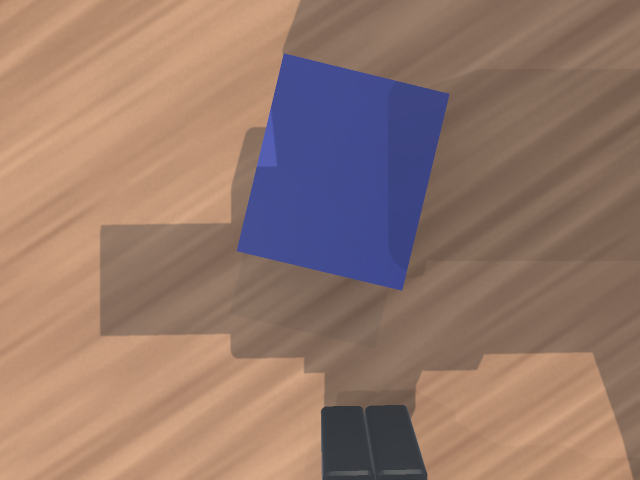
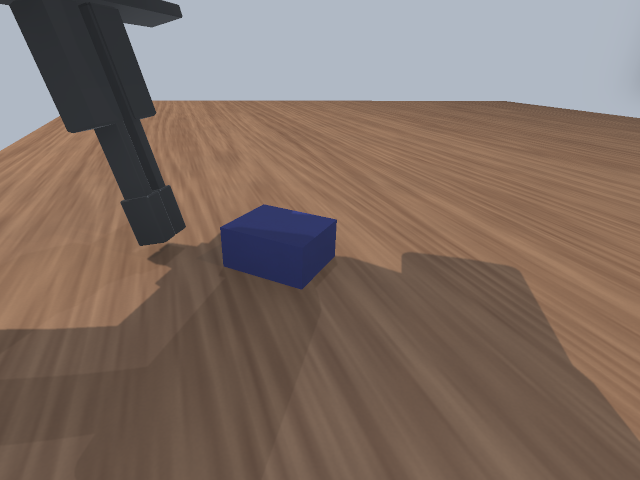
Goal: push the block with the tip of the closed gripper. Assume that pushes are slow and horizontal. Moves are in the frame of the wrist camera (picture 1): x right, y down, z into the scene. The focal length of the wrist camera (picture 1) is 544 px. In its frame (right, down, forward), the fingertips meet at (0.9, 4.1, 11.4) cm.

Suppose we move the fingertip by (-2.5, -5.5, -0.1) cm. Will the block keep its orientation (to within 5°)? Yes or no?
No

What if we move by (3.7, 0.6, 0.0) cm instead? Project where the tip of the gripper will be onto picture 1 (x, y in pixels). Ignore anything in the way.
(542, 460)

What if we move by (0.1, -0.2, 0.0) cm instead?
(368, 422)
